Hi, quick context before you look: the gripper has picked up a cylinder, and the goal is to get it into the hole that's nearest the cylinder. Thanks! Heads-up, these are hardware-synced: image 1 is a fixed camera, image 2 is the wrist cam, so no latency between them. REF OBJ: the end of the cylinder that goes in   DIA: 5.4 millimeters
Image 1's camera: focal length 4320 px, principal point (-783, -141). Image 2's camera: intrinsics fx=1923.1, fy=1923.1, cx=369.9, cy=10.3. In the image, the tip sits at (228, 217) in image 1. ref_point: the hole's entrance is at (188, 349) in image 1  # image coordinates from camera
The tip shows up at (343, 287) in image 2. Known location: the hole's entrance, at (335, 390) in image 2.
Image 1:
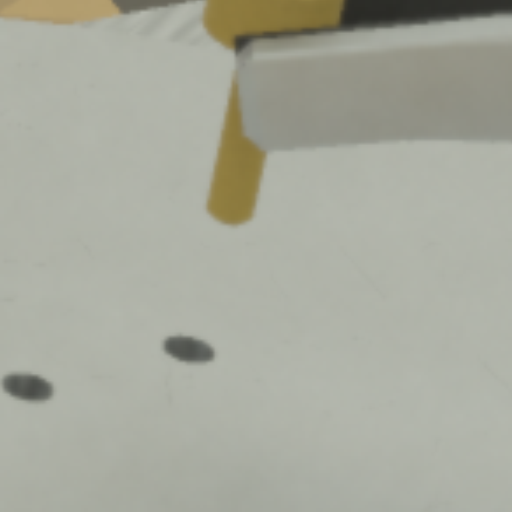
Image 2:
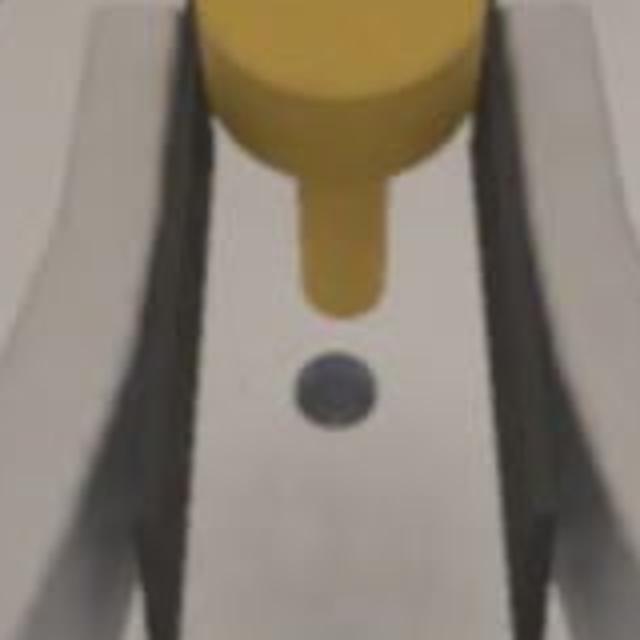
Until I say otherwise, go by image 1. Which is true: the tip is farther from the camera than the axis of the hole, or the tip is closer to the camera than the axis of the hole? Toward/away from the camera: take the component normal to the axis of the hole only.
Farther

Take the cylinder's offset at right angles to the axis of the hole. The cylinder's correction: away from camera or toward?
Toward the camera.

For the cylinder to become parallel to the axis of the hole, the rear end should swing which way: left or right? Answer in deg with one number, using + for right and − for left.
0

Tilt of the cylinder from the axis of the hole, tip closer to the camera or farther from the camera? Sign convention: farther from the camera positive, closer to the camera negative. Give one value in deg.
0

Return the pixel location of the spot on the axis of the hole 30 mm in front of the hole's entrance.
(236, 122)

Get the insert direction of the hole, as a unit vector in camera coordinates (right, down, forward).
[-0.08, 0.90, 0.42]

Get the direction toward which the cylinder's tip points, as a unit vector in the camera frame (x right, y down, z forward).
[-0.08, 0.90, 0.42]

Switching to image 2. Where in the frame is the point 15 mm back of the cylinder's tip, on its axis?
(342, 160)

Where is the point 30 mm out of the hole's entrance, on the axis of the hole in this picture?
(332, 164)

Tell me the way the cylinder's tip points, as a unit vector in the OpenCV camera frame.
[-0.01, 0.60, 0.80]

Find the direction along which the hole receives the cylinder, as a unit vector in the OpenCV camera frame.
[-0.01, 0.60, 0.80]

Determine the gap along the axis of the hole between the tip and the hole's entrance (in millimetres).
18

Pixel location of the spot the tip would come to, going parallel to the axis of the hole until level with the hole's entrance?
(344, 408)

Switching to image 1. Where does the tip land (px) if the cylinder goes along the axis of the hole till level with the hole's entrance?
(200, 349)

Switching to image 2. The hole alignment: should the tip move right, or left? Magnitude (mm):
1 mm left
